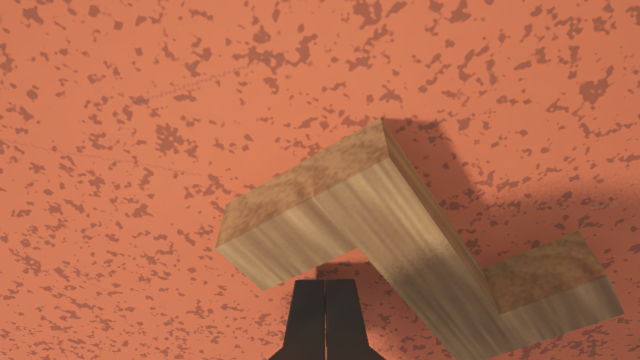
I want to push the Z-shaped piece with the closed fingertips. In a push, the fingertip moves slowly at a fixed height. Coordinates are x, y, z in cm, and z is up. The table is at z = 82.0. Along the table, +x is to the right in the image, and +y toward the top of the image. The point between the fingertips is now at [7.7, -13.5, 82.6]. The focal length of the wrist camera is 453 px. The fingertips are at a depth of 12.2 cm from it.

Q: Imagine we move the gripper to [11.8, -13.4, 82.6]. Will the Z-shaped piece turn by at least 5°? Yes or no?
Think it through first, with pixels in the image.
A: The push goes from [325, 307] to [477, 306].
In the image, it goes mostly right.
The center of mass is at [427, 259].
The push's line passes below the center of mass.
Pushing right, below the center of mass, turns it counterclockwise.
Answer: Yes
